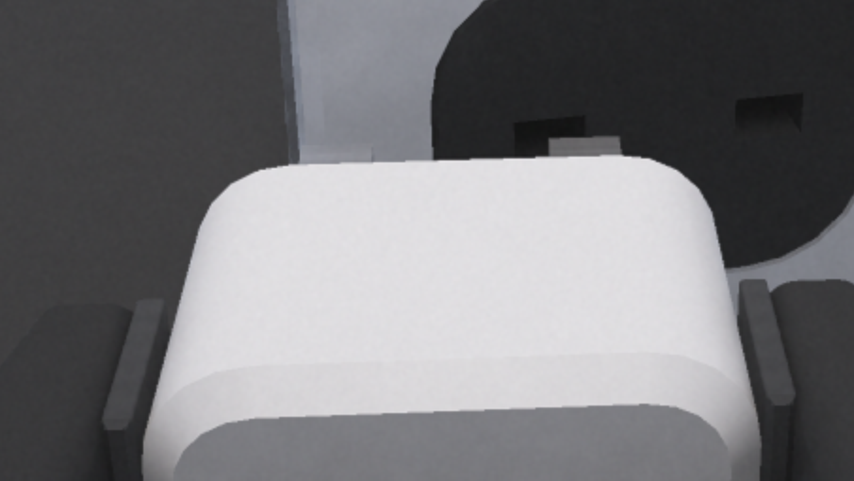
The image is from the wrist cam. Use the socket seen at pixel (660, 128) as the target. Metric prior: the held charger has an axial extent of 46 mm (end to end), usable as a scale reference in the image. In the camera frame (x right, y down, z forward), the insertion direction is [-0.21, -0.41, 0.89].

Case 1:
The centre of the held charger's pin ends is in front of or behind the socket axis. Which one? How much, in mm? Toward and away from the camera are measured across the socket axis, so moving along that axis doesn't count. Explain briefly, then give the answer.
Tip at (461, 157), socket at (660, 128)
Gap along the axis ≈ 8.1 mm
Pushed straight in, it lands at (449, 114)
Its miss has a component of 90.8 px toward the viewer
Scale that way ≈ 8.95 px/mm
Offset = 90.8 / 8.95 = 10.1 mm
Answer: in front, 10.1 mm
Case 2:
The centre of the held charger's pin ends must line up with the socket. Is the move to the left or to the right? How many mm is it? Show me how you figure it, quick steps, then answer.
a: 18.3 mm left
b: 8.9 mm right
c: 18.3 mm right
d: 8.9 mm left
Tip at (461, 157), socket at (660, 128)
Gap along the axis ≈ 8.1 mm
Pushed straight in, it lands at (449, 114)
Its miss has a component of 191.1 px to the left
Scale that way ≈ 10.43 px/mm
Offset = 191.1 / 10.43 = 18.3 mm
Answer: c
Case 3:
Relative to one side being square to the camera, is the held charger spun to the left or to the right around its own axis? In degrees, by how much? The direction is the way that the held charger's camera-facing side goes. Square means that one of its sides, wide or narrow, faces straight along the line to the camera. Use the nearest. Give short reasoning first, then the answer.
Across its tip, its midline runs from (304, 162) to (618, 152)
Square to the camera, that would run from (303, 155) to (618, 158)
So it's rolled about 3° to the left
Answer: left, 3°
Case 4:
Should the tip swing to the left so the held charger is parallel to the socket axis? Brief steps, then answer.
Tip at (461, 157)
30 mm back along its center line: (458, 363)
If it were straight, that would be at (518, 357)
The difference has a component of 57.9 px to the left
At about 13.45 px/mm, that's 57.9 / 13.45 = 4.3 mm
Its back end leans asin(4.3 / 30) = 8° that way, so its tip points to the right
Answer: yes
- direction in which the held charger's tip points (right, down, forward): [-0.06, -0.42, 0.91]
